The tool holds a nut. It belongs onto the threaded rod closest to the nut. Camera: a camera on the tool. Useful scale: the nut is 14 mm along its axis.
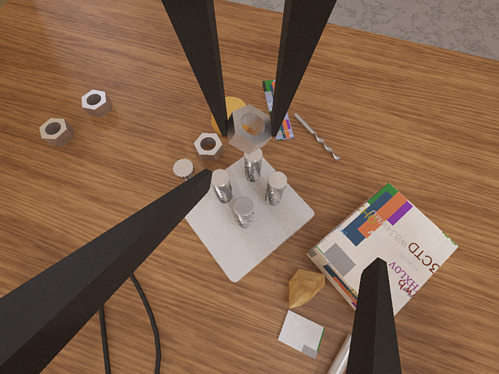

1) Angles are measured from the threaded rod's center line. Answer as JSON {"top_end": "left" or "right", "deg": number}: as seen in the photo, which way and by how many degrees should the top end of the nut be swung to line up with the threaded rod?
{"top_end": "left", "deg": 22}
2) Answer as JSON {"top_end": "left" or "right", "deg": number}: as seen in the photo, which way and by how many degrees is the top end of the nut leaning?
{"top_end": "right", "deg": 22}
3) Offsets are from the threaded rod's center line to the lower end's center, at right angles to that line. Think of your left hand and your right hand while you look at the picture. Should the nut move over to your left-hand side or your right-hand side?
It should move over to the right-hand side.
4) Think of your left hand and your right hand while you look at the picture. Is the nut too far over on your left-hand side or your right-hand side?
It's too far over on the left-hand side.
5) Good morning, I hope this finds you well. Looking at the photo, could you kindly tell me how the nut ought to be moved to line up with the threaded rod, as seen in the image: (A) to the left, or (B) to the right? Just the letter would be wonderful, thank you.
B
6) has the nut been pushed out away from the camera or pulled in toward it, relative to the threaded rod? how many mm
pulled in toward the camera, 8.8 mm
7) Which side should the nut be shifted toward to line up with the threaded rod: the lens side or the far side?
the far side
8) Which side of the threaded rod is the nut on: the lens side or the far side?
the lens side
